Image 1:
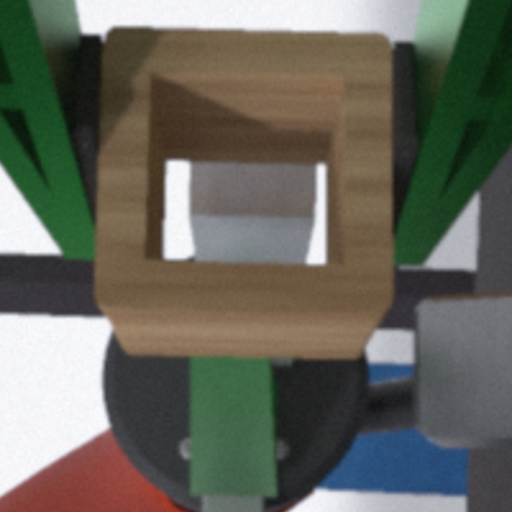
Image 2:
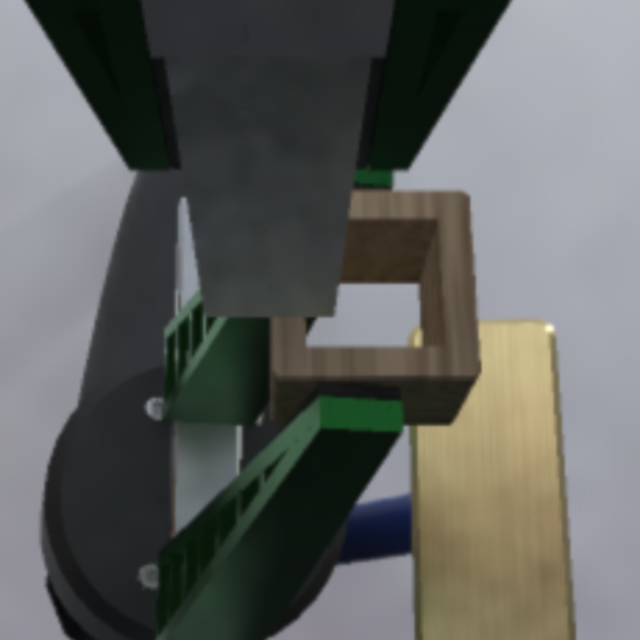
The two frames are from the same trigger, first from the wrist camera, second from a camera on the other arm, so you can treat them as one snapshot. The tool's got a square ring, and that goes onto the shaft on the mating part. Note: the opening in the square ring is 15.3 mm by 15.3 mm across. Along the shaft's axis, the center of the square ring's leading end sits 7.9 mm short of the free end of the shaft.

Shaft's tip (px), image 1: (253, 155)
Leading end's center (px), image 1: (245, 240)
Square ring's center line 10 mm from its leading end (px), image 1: (245, 205)
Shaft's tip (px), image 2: (269, 258)
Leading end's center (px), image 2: (373, 281)
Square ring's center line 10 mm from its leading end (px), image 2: (366, 313)
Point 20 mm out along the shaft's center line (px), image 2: (269, 324)
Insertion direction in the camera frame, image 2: [0.00, -0.34, -0.94]
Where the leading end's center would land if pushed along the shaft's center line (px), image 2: (379, 252)
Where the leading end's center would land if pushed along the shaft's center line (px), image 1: (245, 262)

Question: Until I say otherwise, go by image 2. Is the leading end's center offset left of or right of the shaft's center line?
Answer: Right

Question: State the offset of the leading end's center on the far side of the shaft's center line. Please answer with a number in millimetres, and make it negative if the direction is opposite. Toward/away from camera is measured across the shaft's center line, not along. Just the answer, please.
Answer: 2.0

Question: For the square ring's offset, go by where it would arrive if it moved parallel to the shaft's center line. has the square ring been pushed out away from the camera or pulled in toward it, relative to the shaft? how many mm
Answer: pushed out away from the camera, 2.0 mm
